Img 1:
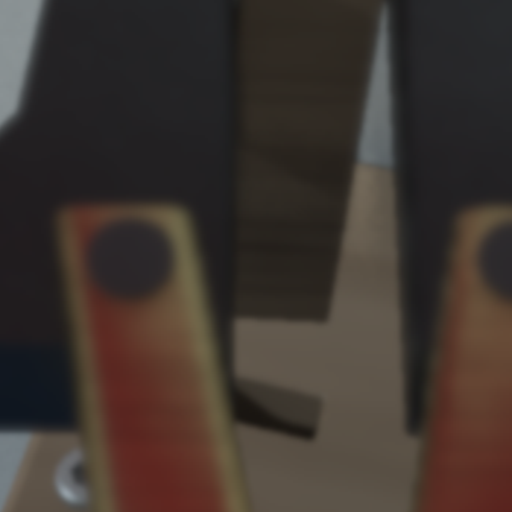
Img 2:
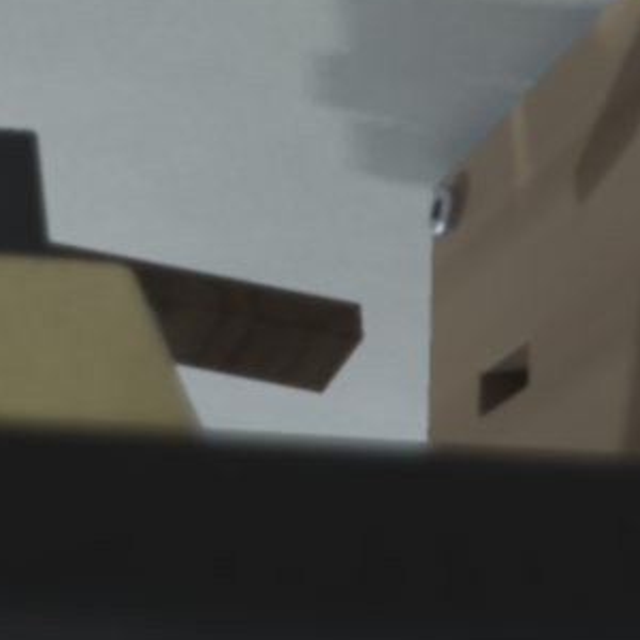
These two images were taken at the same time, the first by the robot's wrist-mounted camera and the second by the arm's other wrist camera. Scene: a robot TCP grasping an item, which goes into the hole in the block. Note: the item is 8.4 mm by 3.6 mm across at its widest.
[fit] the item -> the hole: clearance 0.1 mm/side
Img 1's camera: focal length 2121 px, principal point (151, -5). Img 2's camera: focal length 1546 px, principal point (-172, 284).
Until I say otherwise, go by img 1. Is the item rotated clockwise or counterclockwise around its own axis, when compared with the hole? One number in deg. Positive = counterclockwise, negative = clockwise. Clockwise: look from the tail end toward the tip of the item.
+15
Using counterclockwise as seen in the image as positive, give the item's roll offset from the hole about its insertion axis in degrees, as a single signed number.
15
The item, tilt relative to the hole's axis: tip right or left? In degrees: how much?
left, 3°
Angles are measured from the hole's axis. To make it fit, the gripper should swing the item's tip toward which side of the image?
Right
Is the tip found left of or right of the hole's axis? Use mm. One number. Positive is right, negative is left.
-0.1
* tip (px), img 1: (268, 298)
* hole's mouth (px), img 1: (263, 404)
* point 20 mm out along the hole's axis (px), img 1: (272, 240)
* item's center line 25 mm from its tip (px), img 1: (301, 61)
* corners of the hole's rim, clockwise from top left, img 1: (214, 369), (327, 397), (314, 440), (200, 412)
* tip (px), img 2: (340, 349)
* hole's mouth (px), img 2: (503, 378)
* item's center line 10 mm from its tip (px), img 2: (220, 325)
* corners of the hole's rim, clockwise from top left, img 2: (479, 373), (528, 337), (528, 384), (479, 417)
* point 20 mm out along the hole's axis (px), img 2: (257, 335)
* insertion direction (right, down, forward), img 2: [0.98, 0.17, -0.02]
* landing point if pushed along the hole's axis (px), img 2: (502, 378)
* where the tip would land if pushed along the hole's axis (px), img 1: (263, 403)
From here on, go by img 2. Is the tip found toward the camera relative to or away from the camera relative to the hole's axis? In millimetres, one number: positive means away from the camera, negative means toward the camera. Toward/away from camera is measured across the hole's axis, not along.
+0.1
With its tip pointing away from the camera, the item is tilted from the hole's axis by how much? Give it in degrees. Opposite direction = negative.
+3
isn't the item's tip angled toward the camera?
no
